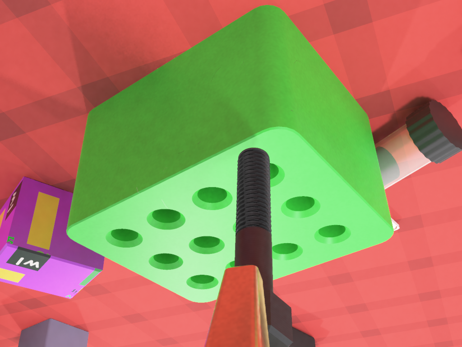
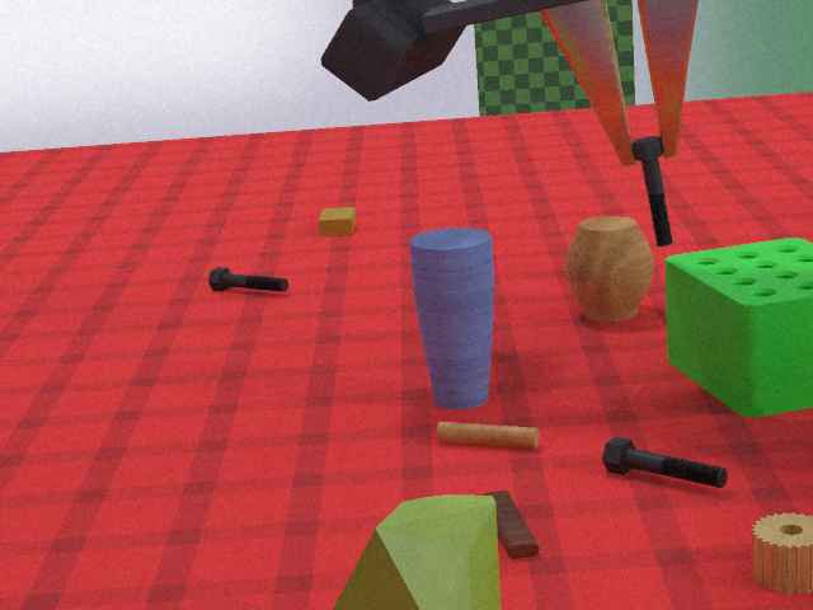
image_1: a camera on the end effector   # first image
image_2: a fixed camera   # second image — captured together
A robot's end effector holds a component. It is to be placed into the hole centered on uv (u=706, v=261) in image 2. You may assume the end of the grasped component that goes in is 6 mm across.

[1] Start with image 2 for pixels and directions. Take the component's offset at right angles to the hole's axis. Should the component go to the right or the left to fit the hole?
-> It should go to the right.
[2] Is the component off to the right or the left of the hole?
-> It's off to the left.
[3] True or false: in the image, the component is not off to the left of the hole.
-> False
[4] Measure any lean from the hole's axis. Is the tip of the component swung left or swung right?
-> It's swung right.
